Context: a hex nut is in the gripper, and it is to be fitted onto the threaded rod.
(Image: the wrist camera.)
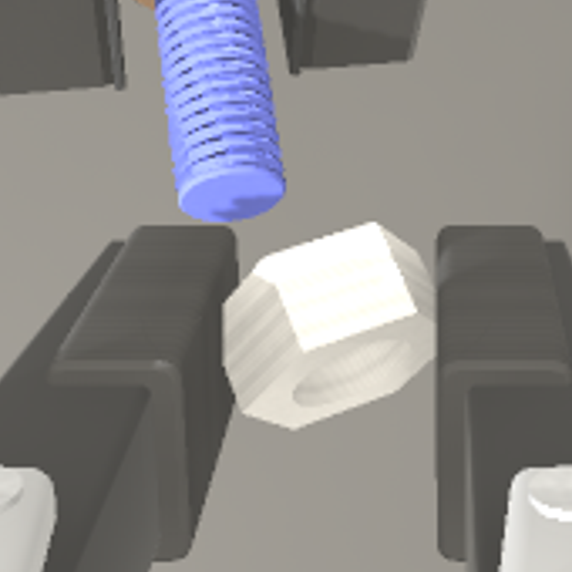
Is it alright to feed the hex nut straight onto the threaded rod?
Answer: No. Swing the hex nut's rear end 13° to the left, pivoting on its leading end. Shift the hex nut 6 mm to the left and 5 mm away from the viewer. Then push it straight on.

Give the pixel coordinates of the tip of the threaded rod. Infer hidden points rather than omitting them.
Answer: [232, 198]

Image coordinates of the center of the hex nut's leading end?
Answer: [314, 283]

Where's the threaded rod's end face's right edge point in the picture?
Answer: [286, 189]

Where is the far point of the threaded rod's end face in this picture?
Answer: [237, 221]

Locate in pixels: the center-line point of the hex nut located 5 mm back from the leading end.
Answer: [336, 335]

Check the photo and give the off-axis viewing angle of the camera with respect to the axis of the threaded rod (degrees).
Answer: 62

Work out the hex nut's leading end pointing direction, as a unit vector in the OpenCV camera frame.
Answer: [-0.40, -0.80, 0.45]

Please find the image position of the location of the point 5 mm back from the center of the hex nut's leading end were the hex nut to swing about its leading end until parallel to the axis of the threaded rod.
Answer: [323, 339]

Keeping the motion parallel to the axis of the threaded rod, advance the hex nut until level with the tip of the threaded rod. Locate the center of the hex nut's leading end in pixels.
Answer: [293, 160]
